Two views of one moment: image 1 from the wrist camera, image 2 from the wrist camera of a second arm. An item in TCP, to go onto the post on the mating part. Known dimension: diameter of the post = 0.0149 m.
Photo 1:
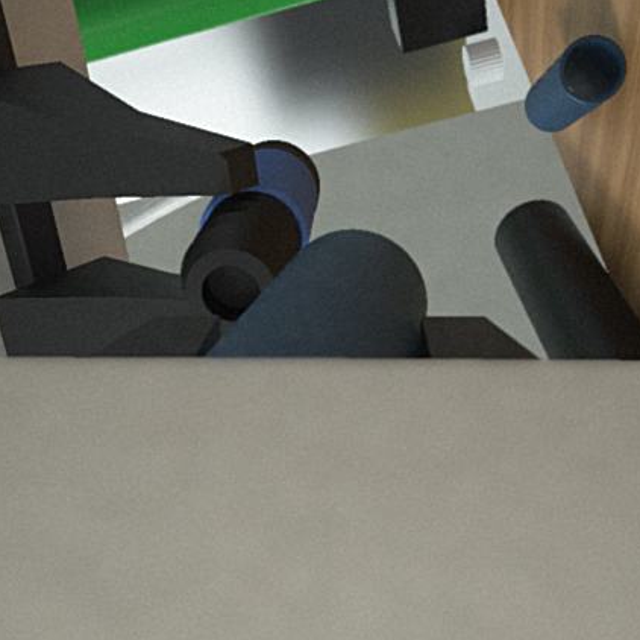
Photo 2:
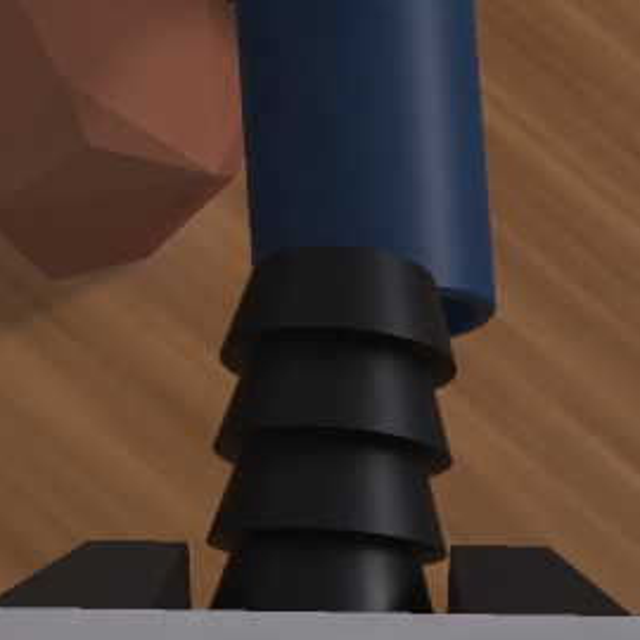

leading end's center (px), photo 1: (353, 302)
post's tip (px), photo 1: (230, 293)
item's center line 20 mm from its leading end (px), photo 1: (331, 352)
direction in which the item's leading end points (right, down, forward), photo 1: [0.14, -0.31, 0.94]
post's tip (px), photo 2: (343, 281)
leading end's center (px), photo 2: (376, 323)
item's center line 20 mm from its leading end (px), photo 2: (358, 61)
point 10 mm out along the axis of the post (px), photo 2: (353, 131)
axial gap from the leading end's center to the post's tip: 3 mm
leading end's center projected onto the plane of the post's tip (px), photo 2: (374, 357)
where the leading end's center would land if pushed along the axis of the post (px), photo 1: (353, 295)
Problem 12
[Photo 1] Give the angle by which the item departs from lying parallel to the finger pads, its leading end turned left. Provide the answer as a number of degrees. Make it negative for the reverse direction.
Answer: -6
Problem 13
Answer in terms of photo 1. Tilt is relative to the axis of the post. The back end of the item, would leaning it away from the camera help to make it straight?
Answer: Yes
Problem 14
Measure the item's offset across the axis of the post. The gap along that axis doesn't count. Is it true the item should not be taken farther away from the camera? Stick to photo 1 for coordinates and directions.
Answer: No
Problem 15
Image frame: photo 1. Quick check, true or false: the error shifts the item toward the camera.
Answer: True
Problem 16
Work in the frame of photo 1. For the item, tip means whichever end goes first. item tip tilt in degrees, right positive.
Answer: 7
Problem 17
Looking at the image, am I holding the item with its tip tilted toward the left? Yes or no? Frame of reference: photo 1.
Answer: No
